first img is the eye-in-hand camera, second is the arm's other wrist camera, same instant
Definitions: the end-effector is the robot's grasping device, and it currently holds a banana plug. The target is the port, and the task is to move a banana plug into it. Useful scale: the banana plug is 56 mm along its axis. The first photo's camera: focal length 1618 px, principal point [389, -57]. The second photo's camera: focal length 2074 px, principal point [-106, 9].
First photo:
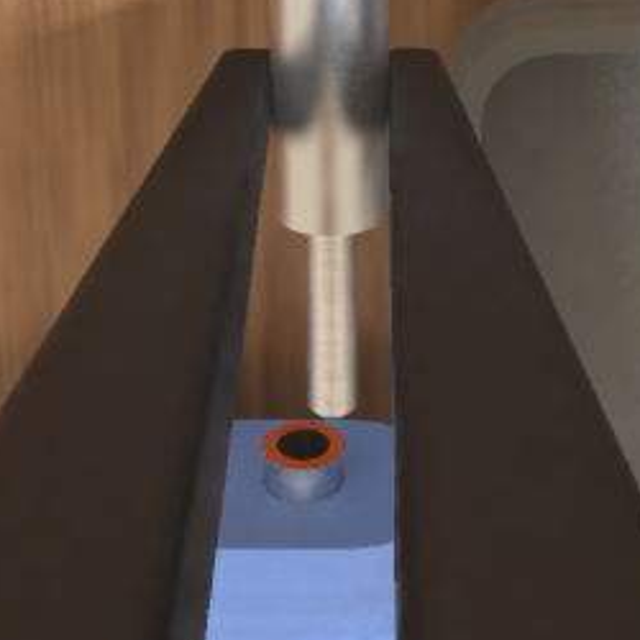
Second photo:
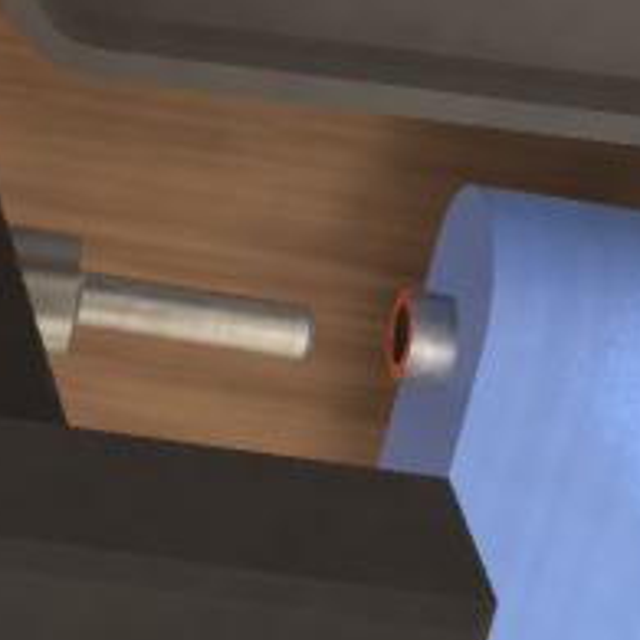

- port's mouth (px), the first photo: [303, 444]
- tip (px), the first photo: [332, 408]
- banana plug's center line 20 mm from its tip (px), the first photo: [330, 186]
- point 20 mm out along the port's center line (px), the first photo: [300, 239]
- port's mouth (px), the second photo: [400, 334]
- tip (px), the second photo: [310, 333]
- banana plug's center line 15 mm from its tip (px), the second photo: [111, 301]
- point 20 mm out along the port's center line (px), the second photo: [147, 294]
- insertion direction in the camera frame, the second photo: [0.99, 0.15, -0.02]
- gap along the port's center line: 8.6 mm
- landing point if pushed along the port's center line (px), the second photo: [425, 351]
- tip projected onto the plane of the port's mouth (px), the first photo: [333, 498]

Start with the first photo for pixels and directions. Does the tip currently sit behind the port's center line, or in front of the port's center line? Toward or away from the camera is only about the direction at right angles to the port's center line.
in front

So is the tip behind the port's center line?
no

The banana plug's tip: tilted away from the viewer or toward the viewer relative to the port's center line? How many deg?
0 degrees
